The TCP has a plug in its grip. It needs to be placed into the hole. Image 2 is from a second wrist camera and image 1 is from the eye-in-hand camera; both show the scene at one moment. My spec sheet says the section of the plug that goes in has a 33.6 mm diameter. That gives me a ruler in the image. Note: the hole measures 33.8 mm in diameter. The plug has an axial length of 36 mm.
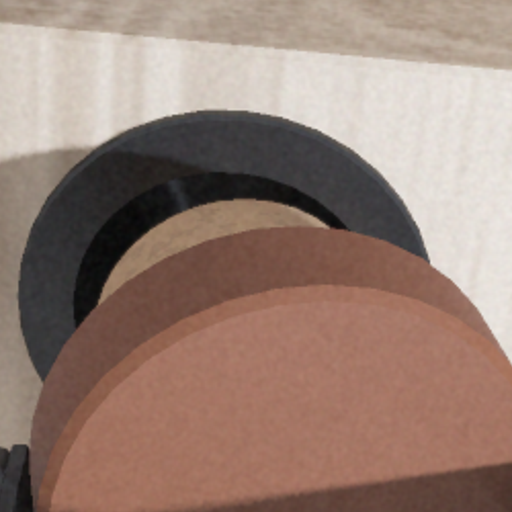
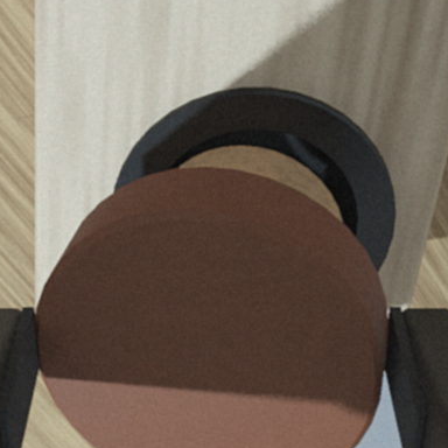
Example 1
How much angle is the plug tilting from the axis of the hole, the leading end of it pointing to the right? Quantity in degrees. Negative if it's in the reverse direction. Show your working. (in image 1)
Leading end at [235, 329]
30 mm back along its center line: [287, 485]
If it were straight, that would be at [226, 486]
The difference has a component of 60.9 px to the right
At about 10.75 px/mm, that's 60.9 / 10.75 = 5.7 mm
Its back end leans asin(5.7 / 30) = 11° that way, so its leading end points to the left
So: -11
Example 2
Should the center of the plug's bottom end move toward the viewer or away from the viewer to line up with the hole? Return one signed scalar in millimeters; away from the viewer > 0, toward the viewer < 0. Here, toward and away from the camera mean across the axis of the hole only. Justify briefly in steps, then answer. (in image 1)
Image 1: leading end at [235, 329], hole at [226, 315]
Image 2: leading end at [247, 234], hole at [253, 225]
Let g be the gap along the axis, d the offset away from image 1's camera, and s the offset to the right in image 1
s ≈ 1.0 mm
In image 1 it looks 1.5 mm out along the axis: 0.48 g + 0.88 d - 0.01 s = 1.5
In image 2 it looks 1.3 mm out along the axis: 0.5 g - 0.86 d - 0.13 s = 1.3
Solving: g = 3.0 mm, d = 0.1 mm
So: -0.1
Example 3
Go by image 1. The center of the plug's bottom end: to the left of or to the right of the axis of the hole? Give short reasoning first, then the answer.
Leading end at [235, 329], hole at [226, 315]
Gap along the axis ≈ 3.0 mm
Pushed straight in, it lands at [235, 316]
Its miss has a component of 9.4 px to the right
Scale that way ≈ 9.06 px/mm
Offset = 9.4 / 9.06 = 1.0 mm
So: right
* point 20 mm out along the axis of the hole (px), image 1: [219, 411]
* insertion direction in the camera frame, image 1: [0.00, -0.56, 0.83]
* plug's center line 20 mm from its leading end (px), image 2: [224, 303]
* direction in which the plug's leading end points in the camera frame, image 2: [0.19, -0.56, 0.81]
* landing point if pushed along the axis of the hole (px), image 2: [246, 225]
